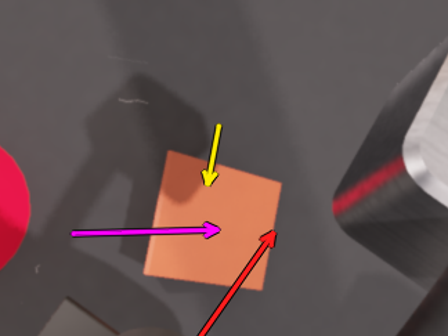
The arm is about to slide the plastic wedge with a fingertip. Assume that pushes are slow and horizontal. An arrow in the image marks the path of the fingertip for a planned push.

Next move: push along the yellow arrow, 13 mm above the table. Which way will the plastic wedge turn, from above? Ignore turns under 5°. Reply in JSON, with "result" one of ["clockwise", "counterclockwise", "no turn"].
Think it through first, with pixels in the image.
The push goes from [218, 125] to [207, 183].
In the image, it goes mostly down.
The center of mass is at [200, 221].
The push's line passes through the center of mass.
Pushing down, through the center of mass, slides it with almost no turn.
Answer: {"result": "no turn"}
